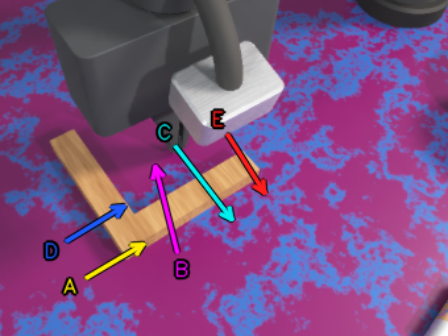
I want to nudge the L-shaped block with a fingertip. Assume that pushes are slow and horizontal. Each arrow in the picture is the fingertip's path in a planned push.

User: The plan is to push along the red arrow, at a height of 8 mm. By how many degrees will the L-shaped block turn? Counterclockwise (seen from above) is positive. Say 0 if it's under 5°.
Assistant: -24
